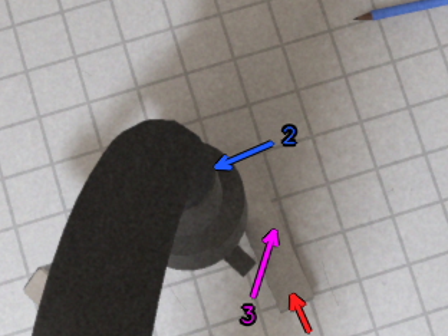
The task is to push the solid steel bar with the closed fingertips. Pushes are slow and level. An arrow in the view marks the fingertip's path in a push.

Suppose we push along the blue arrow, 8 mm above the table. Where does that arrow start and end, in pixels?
From [270, 143] to [217, 166]

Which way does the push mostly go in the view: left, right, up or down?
left

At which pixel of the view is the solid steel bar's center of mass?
[261, 226]

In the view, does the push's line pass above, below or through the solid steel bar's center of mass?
Above it

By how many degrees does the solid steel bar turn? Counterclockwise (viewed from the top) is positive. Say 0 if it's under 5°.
24
